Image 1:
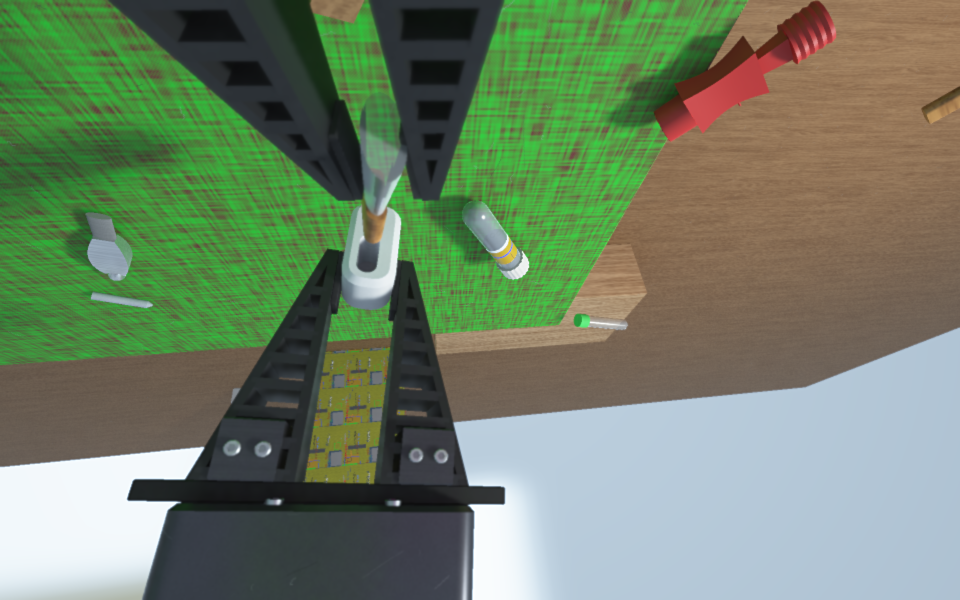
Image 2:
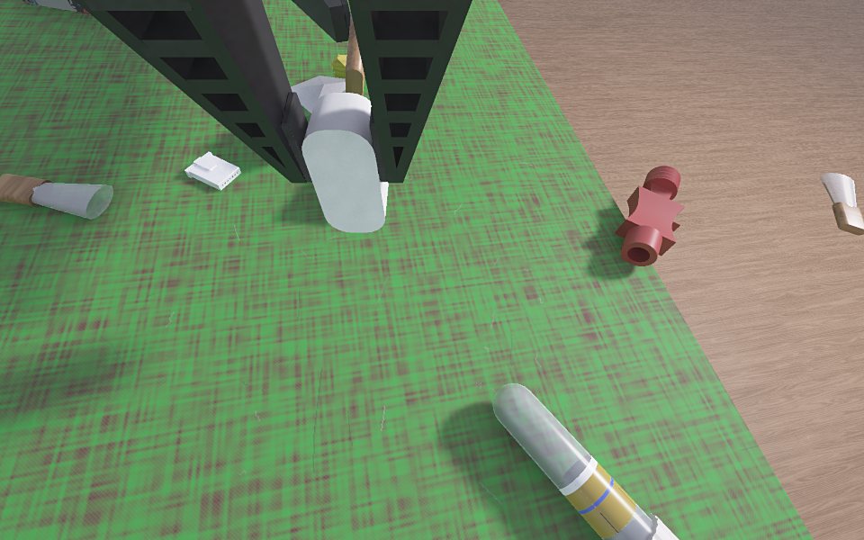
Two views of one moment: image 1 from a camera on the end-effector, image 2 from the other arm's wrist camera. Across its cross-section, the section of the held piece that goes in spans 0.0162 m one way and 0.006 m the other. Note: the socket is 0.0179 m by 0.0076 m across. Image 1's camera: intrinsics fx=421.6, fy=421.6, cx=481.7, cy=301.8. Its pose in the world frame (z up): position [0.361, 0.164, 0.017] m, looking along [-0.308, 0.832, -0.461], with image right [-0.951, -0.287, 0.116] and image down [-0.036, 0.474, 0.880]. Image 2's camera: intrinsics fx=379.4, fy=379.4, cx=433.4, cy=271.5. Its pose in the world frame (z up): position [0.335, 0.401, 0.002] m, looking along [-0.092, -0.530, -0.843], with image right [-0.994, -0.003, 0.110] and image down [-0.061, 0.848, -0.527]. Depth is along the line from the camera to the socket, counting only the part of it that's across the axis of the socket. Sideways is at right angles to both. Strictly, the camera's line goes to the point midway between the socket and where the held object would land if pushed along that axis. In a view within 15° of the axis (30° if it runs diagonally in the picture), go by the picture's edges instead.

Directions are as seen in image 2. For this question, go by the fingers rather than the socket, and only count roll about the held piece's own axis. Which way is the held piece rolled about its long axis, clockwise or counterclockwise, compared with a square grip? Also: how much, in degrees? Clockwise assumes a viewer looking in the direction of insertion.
Counterclockwise, 7°

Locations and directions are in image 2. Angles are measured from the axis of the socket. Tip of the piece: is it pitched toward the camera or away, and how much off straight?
Away, 18°

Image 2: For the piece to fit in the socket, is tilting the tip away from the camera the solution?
No

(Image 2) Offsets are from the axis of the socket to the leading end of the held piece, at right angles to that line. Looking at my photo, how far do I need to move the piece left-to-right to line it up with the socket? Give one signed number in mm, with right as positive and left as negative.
+0.7 mm

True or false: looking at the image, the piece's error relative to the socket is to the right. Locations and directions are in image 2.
False

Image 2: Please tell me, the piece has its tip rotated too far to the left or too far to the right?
Too far to the right.

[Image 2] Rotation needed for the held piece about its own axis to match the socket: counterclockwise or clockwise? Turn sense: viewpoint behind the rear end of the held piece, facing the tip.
Clockwise

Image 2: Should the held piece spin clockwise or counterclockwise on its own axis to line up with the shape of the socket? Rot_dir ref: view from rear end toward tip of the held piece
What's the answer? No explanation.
Clockwise

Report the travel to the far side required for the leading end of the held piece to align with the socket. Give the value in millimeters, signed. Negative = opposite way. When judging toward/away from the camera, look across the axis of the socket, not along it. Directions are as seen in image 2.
1.8

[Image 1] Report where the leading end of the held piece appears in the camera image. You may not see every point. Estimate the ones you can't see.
(371, 221)

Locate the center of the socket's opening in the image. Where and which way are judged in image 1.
(368, 253)

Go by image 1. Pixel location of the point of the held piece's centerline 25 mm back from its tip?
(376, 187)

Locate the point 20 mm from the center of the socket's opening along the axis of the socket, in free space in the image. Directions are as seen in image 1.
(372, 218)

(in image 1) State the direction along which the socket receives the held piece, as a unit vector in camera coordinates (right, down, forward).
[-0.28, 0.50, 0.82]

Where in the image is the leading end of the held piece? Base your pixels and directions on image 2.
(354, 86)

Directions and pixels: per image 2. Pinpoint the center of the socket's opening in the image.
(347, 129)

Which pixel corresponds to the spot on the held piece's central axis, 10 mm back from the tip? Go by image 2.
(356, 62)

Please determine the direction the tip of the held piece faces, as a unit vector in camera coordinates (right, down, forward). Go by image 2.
[-0.03, 0.97, -0.26]

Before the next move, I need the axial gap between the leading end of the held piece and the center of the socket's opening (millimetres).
20.7 mm

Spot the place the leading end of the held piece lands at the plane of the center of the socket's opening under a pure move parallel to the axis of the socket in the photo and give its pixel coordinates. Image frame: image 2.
(346, 124)

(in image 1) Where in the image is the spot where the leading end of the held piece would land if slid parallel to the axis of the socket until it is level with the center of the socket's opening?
(367, 257)

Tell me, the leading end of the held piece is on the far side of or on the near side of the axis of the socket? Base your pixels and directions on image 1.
Near side

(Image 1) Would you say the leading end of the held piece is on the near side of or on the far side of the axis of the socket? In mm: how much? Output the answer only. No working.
Near side, 1.9 mm
